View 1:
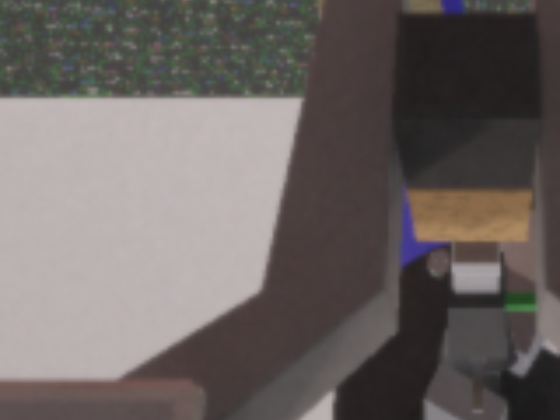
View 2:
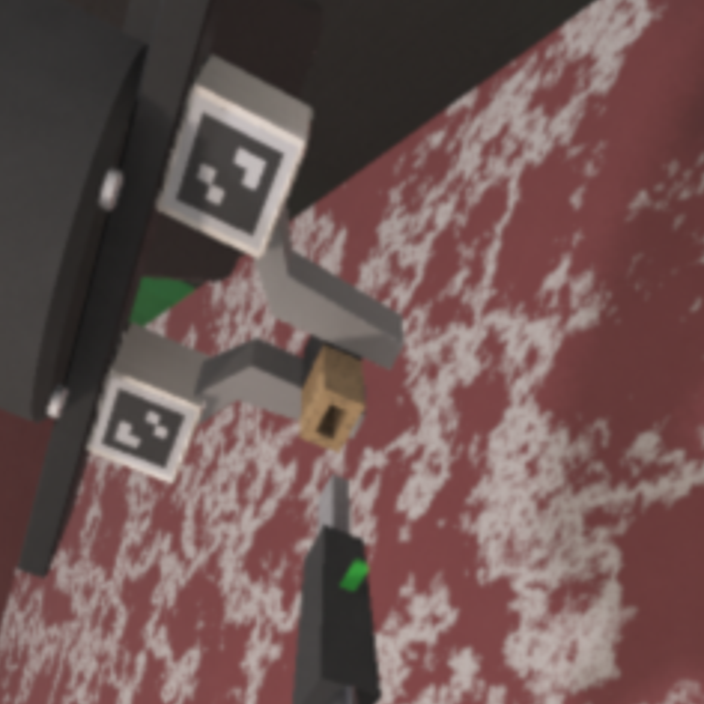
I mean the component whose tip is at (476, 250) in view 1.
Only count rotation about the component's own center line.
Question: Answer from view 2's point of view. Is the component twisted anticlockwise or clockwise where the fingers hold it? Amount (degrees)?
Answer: 27° clockwise
